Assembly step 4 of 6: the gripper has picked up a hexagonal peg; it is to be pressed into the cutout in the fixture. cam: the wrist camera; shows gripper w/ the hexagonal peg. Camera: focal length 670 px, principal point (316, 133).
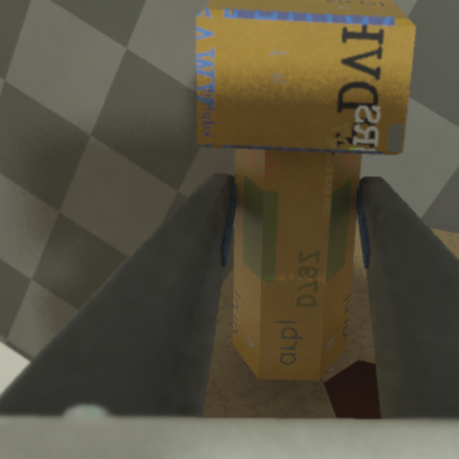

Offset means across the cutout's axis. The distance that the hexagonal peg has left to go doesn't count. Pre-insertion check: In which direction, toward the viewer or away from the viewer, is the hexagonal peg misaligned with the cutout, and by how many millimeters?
Away from the viewer, 1 mm
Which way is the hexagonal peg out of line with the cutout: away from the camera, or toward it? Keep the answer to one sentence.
It is out of line away from the camera.
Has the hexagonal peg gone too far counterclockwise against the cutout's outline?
Yes
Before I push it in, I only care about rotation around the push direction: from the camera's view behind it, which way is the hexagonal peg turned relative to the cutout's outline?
Counterclockwise
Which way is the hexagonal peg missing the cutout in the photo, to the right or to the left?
It's missing it to the left.
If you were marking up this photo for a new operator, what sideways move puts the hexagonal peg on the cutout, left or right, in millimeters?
Right, 20 mm
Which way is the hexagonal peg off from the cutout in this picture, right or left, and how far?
Left, 20 mm
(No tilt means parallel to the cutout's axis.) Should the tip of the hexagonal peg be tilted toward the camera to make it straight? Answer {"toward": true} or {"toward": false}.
{"toward": false}
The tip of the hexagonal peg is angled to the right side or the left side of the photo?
It is angled to the right side.
